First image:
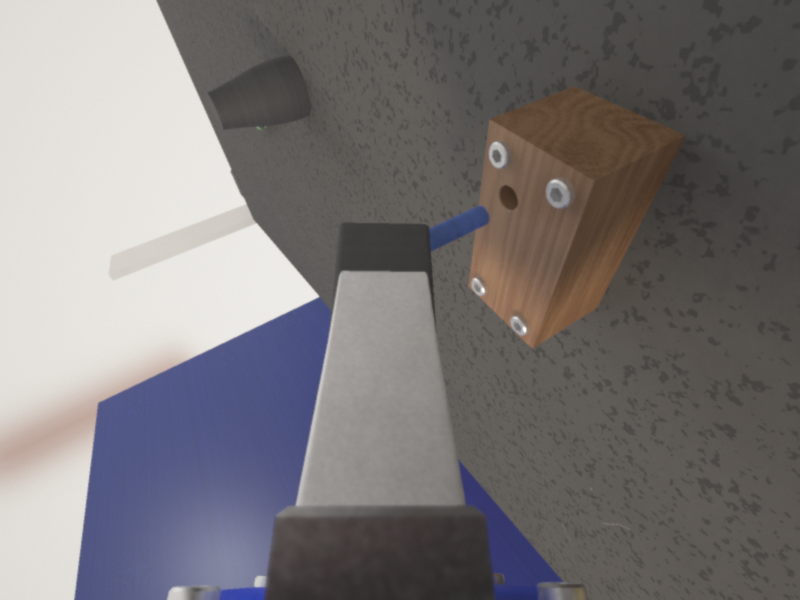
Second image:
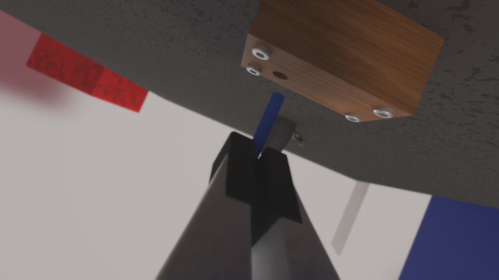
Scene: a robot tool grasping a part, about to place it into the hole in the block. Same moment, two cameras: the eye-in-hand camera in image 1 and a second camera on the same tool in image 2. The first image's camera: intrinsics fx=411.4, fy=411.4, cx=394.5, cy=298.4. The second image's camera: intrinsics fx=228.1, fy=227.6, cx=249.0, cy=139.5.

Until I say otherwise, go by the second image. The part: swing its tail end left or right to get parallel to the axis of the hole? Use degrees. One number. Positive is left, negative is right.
0.0
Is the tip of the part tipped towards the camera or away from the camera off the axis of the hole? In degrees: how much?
0.0°
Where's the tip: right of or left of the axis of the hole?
right
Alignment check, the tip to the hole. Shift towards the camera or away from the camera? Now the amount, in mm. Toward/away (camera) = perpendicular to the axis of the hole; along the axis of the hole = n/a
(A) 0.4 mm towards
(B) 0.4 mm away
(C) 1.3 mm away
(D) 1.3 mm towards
D
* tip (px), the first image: [482, 215]
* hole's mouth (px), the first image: [508, 198]
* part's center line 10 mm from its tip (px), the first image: [447, 231]
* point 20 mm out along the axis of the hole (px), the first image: [437, 232]
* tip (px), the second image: [278, 95]
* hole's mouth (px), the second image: [280, 75]
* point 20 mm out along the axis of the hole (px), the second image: [258, 126]
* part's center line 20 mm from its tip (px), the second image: [257, 144]
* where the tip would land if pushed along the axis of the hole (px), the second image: [285, 79]
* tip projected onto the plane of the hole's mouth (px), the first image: [503, 205]
